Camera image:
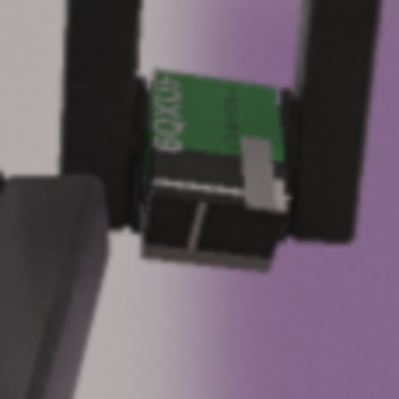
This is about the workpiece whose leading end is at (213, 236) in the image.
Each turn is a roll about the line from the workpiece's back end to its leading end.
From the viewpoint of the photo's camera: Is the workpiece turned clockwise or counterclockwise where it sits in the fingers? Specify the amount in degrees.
Clockwise, 5°
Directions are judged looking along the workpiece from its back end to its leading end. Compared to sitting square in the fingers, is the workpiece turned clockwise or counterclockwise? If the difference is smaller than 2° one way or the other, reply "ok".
Counterclockwise
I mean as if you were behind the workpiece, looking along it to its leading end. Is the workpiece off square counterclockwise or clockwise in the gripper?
Counterclockwise
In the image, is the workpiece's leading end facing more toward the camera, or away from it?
Toward
